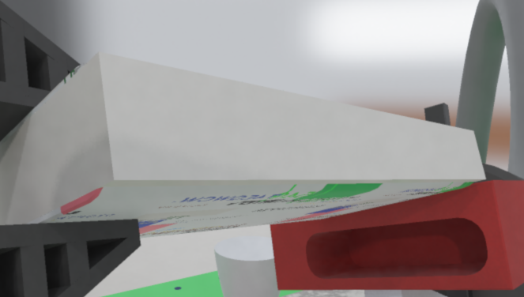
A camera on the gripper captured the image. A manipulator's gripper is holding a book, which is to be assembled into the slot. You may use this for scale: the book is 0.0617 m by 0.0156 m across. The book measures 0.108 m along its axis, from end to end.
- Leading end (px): [379, 181]
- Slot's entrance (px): [383, 251]
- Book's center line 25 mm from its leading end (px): [334, 181]
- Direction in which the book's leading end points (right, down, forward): [0.70, 0.00, 0.71]
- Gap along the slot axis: 2.9 mm
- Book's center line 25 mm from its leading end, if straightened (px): [336, 181]
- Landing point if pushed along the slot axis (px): [383, 181]
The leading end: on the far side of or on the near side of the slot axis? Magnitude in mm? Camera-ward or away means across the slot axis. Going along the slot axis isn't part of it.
3.9 mm to the near side
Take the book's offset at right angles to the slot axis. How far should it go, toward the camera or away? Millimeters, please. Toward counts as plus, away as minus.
-3.9 mm
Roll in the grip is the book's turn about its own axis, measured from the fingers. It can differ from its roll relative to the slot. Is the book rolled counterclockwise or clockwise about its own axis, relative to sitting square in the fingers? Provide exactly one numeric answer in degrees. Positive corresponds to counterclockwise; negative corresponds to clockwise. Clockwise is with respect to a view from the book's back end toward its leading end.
0.0
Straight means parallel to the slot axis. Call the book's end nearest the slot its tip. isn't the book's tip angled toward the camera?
yes
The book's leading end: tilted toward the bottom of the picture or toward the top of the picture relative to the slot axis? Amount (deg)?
0.0 degrees
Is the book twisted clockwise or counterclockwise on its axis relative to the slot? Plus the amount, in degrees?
3.8 degrees counterclockwise
